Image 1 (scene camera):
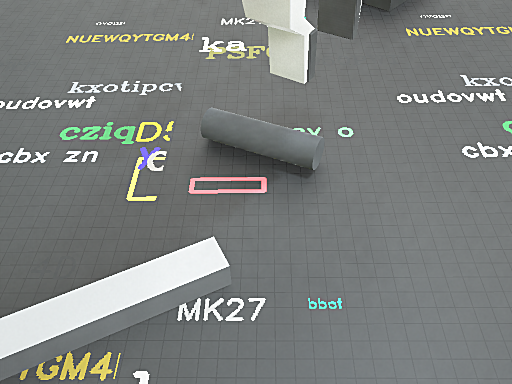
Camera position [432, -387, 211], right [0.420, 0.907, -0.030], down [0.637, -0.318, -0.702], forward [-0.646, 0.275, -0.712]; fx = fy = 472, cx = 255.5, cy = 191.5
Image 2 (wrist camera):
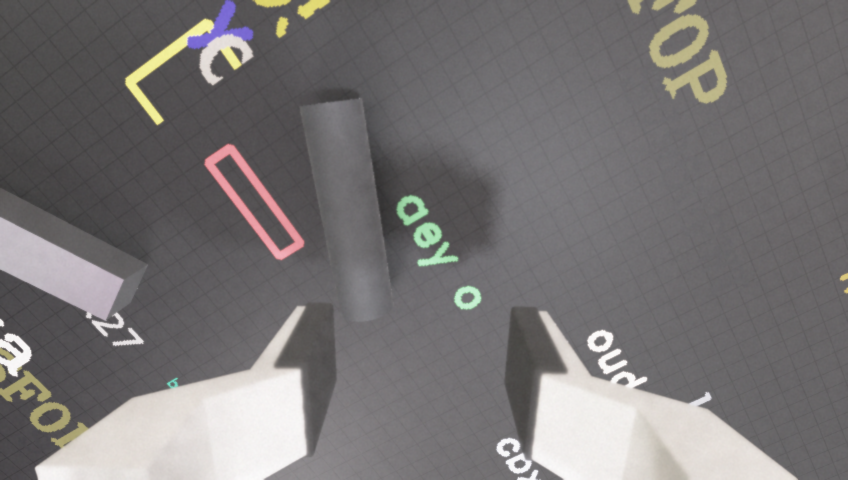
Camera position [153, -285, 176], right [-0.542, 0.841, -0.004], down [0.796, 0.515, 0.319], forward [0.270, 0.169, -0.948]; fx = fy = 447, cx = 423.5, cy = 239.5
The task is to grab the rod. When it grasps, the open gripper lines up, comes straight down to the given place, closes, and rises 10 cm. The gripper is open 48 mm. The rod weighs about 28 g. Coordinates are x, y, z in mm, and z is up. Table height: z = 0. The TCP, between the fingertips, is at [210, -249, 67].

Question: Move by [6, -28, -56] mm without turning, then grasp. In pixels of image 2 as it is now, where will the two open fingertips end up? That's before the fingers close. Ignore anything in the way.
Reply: [291, 243] and [414, 246]

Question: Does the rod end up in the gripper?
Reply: Yes.

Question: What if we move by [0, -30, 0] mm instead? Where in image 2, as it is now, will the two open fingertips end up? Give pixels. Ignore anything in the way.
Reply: [238, 290] and [418, 294]

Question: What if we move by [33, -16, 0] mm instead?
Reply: [232, 400] and [396, 403]
